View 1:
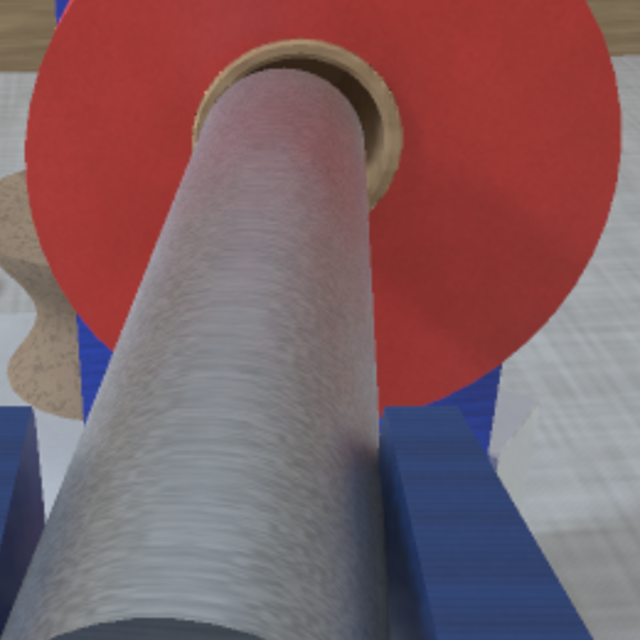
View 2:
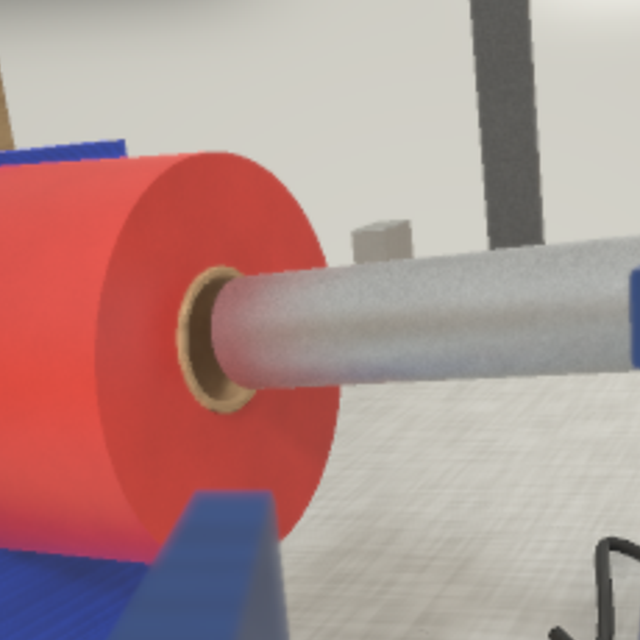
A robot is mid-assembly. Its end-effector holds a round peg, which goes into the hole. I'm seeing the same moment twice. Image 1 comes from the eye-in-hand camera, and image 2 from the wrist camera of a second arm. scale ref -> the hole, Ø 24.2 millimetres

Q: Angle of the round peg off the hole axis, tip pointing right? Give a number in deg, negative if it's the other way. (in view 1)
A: 4
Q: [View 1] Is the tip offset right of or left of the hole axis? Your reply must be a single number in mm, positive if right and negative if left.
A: -2.1
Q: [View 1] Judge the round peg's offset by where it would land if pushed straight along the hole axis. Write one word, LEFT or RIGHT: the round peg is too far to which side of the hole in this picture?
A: LEFT
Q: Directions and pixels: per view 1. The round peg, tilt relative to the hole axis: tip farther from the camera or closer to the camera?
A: farther
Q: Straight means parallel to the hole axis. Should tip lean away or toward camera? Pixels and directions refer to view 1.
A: toward
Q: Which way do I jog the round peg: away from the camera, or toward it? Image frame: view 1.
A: away
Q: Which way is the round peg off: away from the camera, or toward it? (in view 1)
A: toward
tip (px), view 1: x=281, y=151
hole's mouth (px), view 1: x=296, y=146
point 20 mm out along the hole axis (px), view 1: x=303, y=205
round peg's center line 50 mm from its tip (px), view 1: x=256, y=303
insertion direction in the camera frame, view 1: [0.03, -0.54, 0.84]
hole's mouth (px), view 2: x=227, y=340
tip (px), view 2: x=249, y=333
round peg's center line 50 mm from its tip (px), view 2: x=474, y=316
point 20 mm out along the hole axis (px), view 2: x=314, y=341
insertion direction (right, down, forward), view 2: [-0.91, -0.05, 0.41]
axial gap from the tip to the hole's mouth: 7.0 mm
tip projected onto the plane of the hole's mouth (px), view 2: x=219, y=333
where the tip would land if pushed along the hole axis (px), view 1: x=280, y=132
